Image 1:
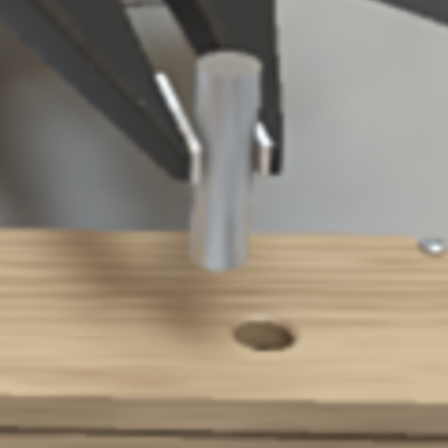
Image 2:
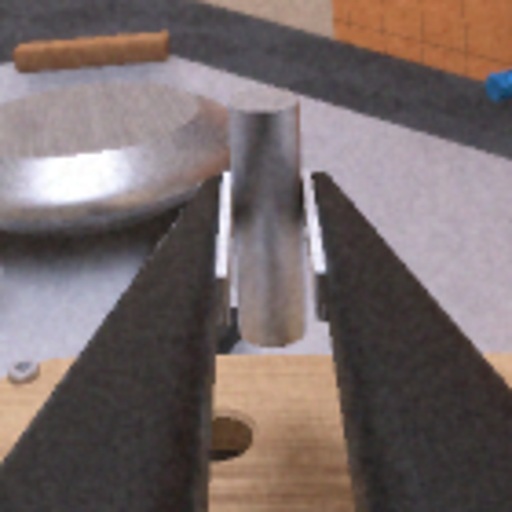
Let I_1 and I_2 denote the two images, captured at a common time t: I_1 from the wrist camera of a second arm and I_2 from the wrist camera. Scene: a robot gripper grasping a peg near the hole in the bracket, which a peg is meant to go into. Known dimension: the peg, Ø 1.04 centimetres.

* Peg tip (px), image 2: [273, 327]
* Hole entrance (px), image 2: [217, 434]
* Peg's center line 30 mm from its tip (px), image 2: [265, 139]
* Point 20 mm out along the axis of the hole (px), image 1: [275, 234]

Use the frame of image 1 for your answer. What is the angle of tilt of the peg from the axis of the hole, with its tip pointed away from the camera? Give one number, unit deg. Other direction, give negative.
-0.9
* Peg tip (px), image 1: [219, 255]
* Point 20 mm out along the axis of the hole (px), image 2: [206, 313]
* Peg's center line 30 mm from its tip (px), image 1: [227, 98]
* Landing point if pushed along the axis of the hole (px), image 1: [211, 336]
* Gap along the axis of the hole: 16.6 mm
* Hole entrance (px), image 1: [264, 332]

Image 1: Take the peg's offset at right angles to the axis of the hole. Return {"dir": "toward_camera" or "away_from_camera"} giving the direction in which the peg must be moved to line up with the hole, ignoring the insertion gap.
{"dir": "away_from_camera"}
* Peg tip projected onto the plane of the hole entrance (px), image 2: [281, 427]

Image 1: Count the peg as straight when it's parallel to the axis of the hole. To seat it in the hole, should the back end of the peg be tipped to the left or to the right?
right

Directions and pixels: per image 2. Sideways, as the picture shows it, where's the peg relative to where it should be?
Too far right

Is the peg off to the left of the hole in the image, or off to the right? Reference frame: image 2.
It's off to the right.
